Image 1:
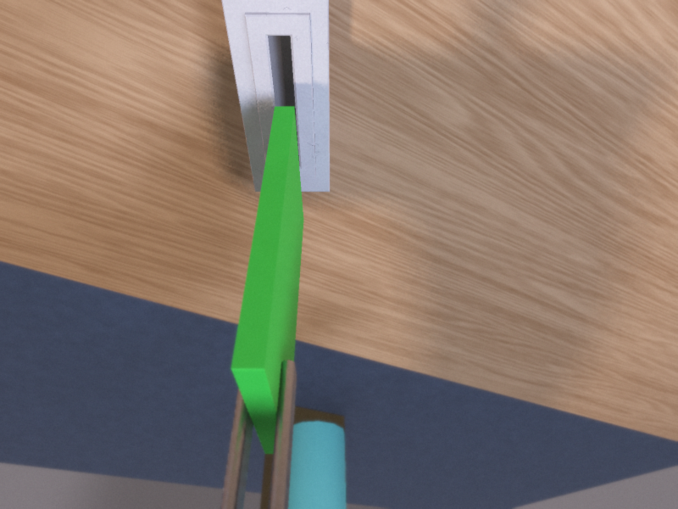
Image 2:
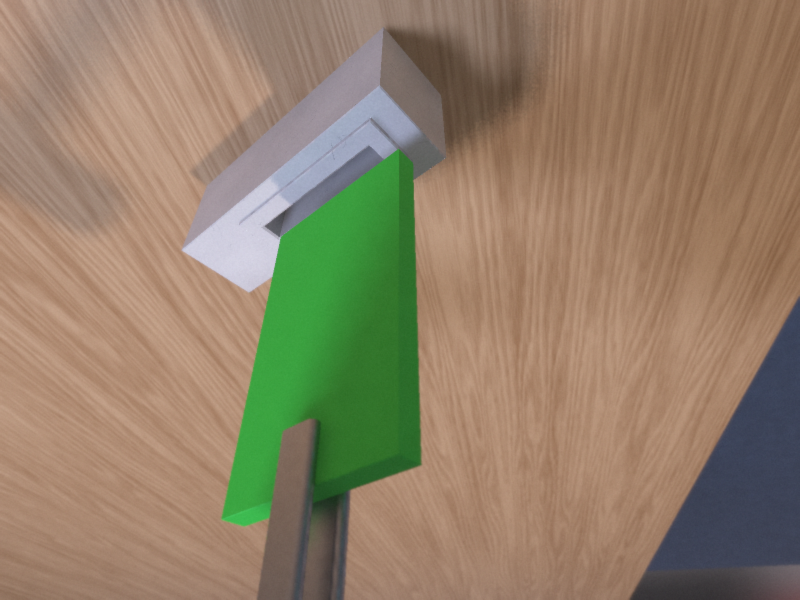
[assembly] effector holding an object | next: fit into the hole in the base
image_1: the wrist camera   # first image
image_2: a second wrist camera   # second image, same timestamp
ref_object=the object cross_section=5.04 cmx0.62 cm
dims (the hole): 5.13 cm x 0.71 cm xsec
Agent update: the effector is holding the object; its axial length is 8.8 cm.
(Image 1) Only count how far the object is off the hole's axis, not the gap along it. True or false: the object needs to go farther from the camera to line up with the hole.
False
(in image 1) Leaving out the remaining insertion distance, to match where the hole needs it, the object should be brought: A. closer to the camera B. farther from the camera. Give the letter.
A
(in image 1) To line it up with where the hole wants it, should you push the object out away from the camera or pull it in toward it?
Pull in
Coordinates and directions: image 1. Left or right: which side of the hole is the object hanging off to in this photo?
right
